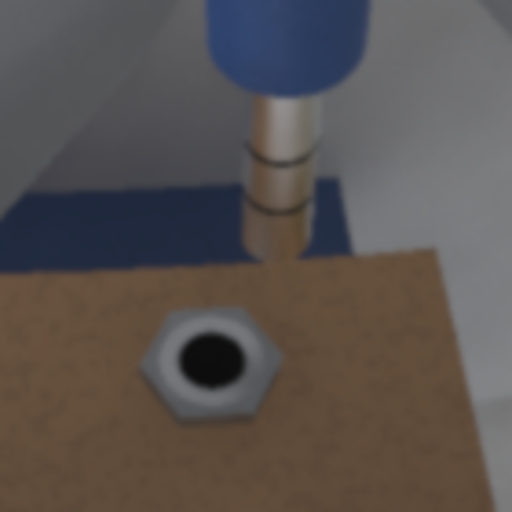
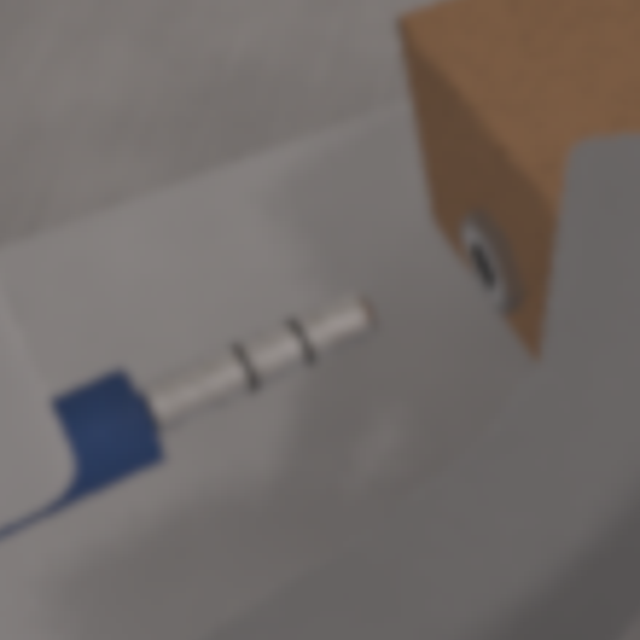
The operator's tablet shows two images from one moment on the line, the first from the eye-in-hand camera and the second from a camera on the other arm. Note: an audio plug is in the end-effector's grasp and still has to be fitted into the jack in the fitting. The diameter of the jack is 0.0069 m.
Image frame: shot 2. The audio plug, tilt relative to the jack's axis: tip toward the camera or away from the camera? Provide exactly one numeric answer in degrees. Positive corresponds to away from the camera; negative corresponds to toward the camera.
2.8
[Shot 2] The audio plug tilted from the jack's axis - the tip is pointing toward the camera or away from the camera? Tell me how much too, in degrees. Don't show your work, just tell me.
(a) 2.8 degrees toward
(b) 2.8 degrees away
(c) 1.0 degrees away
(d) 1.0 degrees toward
b
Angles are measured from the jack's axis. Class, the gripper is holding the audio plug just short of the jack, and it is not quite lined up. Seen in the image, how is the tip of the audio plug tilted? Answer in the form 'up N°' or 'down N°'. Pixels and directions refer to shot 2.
up 2.2°
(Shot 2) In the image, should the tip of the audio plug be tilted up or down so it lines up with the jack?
down
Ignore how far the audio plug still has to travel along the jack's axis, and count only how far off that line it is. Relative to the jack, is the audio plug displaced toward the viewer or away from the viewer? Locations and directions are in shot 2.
Away from the viewer
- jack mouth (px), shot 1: (212, 360)
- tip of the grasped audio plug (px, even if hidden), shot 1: (275, 239)
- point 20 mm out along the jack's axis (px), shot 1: (225, 257)
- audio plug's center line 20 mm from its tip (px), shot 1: (282, 113)
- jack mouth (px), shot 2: (483, 266)
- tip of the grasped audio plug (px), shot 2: (367, 311)
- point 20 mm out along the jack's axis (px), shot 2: (336, 326)
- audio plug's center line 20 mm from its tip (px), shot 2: (220, 378)
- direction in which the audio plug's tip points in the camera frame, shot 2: [0.82, -0.38, 0.42]
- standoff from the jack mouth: 14 mm
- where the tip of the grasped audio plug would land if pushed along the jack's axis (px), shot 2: (469, 269)
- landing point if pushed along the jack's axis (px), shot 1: (262, 314)
